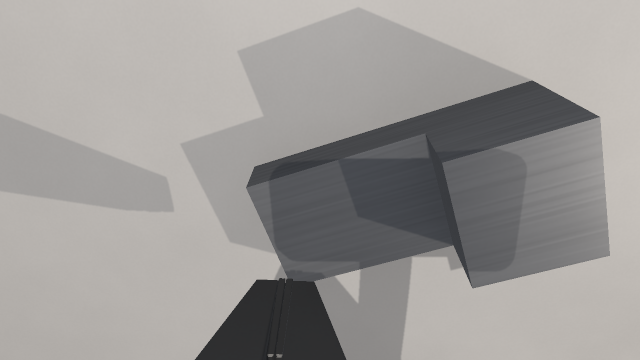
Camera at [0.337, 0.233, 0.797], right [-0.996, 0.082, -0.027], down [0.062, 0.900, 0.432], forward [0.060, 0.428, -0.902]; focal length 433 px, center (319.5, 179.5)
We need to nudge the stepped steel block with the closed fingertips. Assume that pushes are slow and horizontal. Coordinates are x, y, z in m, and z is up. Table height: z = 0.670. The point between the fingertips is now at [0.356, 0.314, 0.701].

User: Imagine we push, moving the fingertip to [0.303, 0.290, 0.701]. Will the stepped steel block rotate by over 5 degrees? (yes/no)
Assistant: no

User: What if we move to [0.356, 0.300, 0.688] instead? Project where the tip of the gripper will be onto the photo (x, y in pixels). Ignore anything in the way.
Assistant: [284, 228]
